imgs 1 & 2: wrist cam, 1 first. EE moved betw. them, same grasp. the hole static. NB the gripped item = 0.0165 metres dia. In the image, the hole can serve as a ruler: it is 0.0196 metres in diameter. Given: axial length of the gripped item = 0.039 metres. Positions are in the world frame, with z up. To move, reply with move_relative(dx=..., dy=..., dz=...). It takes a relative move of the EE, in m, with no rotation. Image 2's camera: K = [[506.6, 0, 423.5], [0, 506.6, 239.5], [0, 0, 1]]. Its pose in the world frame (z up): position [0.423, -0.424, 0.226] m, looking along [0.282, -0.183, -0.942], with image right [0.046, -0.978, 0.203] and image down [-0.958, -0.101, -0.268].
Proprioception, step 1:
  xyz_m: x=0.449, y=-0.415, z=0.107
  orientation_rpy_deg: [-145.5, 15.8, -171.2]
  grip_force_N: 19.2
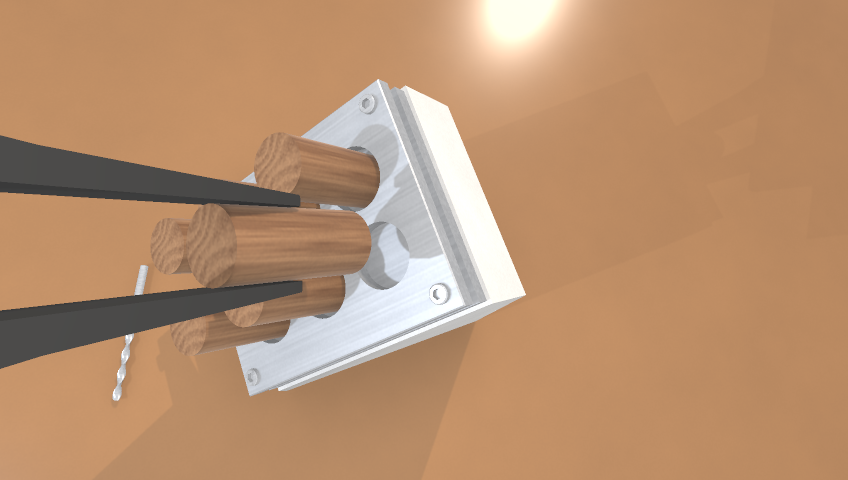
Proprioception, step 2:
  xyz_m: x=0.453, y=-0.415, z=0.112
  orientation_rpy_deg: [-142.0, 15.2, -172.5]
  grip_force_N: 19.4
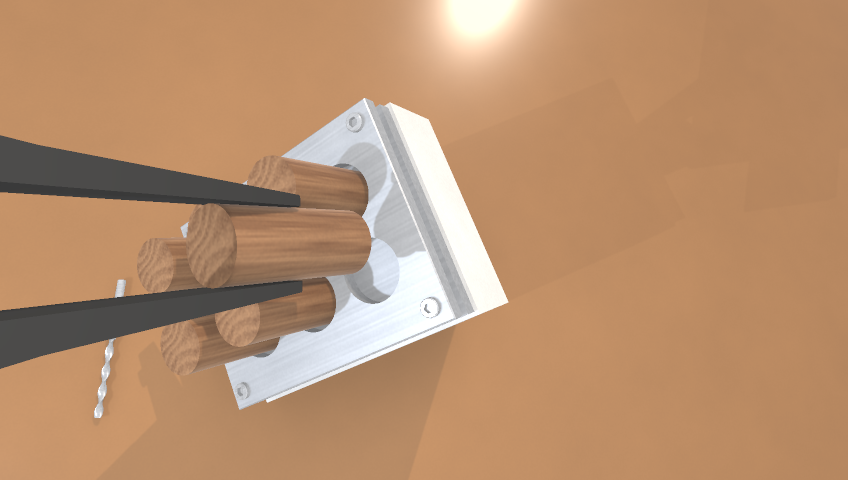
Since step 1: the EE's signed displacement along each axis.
x=0.004, y=0.000, z=0.005
